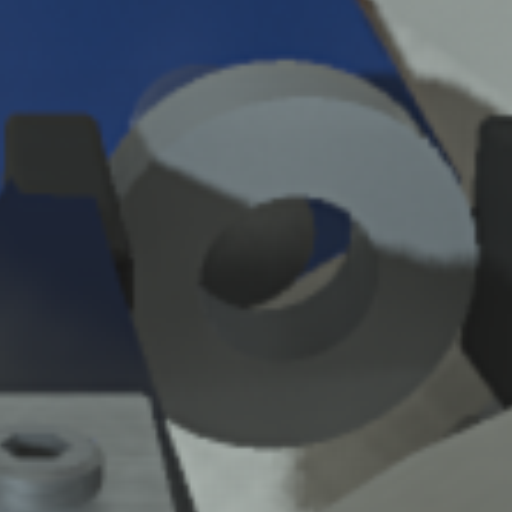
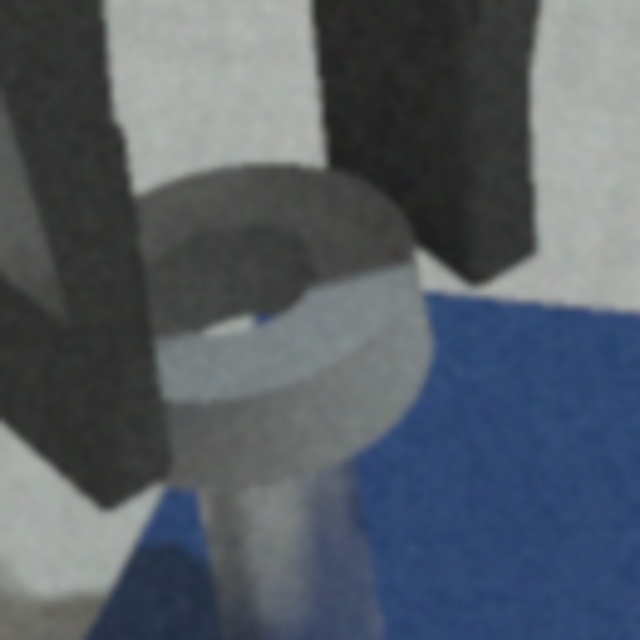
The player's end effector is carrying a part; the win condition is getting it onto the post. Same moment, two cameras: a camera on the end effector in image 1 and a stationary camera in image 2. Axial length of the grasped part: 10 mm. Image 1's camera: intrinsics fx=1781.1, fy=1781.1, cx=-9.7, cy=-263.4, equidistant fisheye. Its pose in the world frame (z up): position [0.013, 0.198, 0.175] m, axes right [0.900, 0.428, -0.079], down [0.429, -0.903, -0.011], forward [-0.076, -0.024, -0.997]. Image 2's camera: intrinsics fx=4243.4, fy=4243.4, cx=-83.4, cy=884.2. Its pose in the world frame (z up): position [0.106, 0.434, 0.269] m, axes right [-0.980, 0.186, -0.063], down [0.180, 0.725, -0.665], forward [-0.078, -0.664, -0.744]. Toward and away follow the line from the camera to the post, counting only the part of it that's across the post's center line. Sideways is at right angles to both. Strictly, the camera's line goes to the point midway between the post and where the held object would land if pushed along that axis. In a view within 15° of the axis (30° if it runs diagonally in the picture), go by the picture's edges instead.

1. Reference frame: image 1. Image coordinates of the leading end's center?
(268, 233)
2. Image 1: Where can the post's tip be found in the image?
(235, 237)
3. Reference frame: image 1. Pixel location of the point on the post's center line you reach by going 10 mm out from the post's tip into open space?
(250, 283)
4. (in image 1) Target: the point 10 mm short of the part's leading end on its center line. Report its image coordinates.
(289, 279)
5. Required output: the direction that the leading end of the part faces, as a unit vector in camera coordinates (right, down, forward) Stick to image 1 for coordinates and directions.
[-0.02, -0.11, 0.99]
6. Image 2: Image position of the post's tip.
(261, 386)
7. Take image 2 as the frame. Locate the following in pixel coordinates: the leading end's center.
(249, 371)
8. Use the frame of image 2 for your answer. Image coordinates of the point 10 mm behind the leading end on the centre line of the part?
(230, 280)
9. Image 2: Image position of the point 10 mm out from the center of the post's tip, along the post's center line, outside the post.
(245, 295)
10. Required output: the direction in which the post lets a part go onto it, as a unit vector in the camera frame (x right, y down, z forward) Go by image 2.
[0.19, 0.69, 0.70]
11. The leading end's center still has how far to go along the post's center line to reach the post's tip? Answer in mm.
4.3 mm
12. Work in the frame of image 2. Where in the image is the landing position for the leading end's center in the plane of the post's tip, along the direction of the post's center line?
(256, 409)
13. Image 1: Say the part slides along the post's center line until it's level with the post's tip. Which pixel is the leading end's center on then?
(261, 214)
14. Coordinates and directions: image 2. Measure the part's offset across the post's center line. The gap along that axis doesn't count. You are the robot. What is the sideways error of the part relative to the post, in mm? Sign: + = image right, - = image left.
-0.7 mm
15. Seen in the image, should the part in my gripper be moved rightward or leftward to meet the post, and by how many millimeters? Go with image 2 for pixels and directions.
Rightward, 0.7 mm
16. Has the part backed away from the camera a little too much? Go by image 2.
No
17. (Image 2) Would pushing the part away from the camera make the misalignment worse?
No
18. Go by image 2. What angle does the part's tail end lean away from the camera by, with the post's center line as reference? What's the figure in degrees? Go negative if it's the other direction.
-1
